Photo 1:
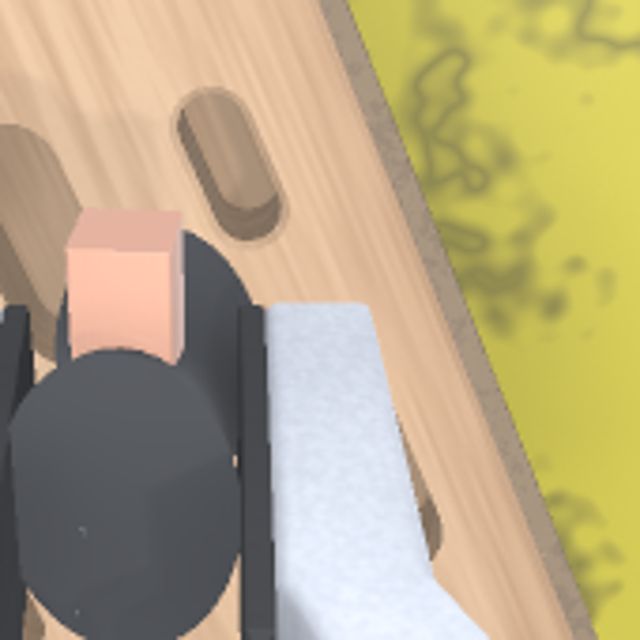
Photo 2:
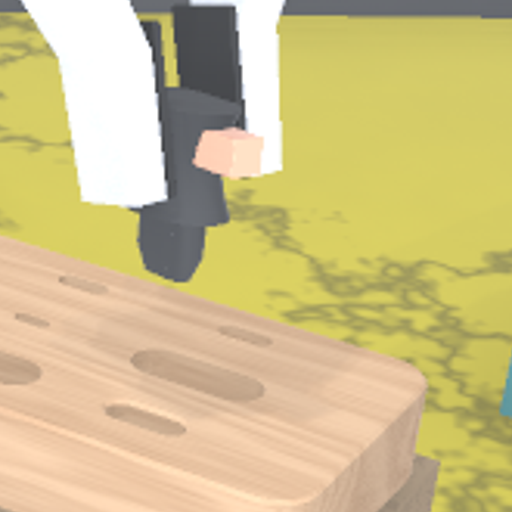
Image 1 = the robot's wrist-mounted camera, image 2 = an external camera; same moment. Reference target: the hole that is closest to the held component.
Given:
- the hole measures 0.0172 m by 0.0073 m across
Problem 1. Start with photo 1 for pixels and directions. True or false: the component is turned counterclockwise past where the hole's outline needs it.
False

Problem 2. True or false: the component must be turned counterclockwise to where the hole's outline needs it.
True

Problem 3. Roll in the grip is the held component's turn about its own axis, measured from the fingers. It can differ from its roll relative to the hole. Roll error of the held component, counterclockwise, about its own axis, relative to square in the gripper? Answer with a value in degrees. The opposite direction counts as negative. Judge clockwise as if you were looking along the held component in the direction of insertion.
0

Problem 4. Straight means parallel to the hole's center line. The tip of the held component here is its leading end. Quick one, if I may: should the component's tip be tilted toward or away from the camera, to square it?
Away

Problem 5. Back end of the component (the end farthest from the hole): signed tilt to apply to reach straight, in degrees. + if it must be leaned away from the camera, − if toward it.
-7°

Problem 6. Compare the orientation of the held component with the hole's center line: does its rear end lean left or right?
left

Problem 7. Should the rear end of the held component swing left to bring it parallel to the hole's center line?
no

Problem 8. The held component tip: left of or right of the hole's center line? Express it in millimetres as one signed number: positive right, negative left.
-4.1

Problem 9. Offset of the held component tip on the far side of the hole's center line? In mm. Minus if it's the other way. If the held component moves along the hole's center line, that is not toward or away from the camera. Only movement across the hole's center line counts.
3.9

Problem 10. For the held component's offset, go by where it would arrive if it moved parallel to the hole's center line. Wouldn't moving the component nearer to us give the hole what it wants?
Yes

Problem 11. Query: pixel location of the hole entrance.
(229,170)

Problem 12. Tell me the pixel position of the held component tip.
(178,292)

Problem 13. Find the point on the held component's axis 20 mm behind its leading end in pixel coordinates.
(148,405)

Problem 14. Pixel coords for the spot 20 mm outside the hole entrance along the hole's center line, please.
(227,225)

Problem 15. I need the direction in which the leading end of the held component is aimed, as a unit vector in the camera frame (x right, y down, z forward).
[0.10, -0.48, 0.87]

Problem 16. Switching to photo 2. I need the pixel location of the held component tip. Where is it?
(167,274)

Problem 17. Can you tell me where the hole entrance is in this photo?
(145,416)

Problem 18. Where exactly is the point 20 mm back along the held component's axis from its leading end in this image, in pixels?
(177,174)

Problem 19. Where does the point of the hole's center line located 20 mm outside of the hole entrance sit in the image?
(156,327)

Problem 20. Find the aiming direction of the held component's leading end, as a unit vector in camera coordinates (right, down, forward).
[-0.04, 0.93, 0.37]

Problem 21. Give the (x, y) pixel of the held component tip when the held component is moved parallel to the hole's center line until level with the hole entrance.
(151,404)

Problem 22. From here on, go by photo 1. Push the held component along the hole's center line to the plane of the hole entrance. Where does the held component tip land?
(189,202)

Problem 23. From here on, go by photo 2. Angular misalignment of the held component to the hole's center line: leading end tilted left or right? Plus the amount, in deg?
1 degree right
